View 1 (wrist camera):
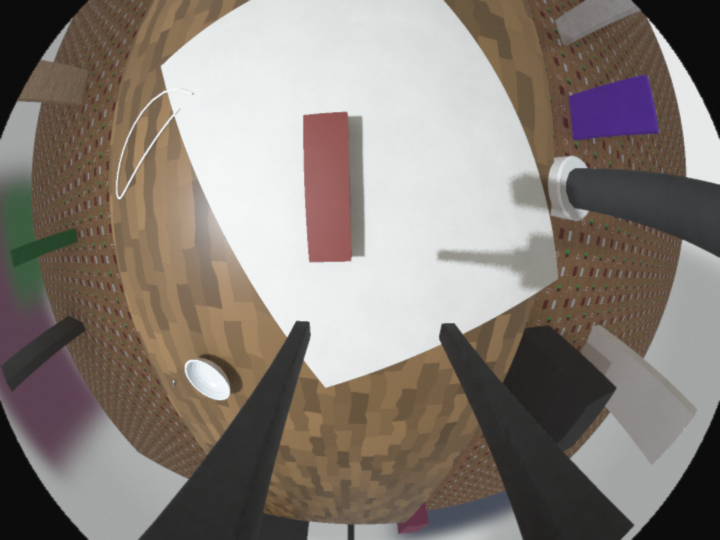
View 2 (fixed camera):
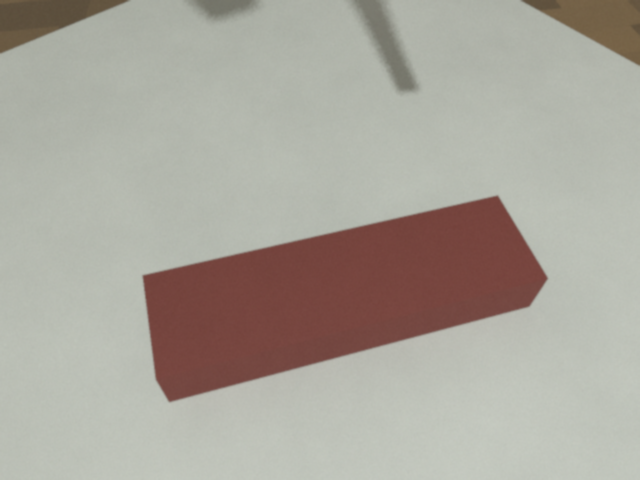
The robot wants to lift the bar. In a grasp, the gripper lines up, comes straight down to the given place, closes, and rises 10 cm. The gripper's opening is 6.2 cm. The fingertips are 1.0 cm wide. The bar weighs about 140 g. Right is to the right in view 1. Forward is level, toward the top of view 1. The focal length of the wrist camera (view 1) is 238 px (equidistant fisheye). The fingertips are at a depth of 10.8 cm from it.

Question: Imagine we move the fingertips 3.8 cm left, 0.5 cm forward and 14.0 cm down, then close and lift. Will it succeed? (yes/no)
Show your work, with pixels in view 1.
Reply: Open fingertips: (299, 249) and (360, 251)
Their height above the table: 2.0 cm
Way in: clear.
The fingers overlap it by 0.3 cm from their tips.
Width at the pads: 4.3 cm
Once gripped, the pads press on it head-on.
Weight: about 140 g
Center of mass: (327, 186), 6.4 cm horizontally from the middle of where it's gripped
The pads can hold that.
Answer: yes

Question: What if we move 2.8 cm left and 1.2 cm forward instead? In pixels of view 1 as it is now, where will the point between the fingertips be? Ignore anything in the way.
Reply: (314, 309)

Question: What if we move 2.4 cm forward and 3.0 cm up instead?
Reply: (385, 318)

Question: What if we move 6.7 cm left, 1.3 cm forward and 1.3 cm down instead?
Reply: (247, 293)

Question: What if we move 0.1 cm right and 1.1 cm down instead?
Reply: (377, 319)
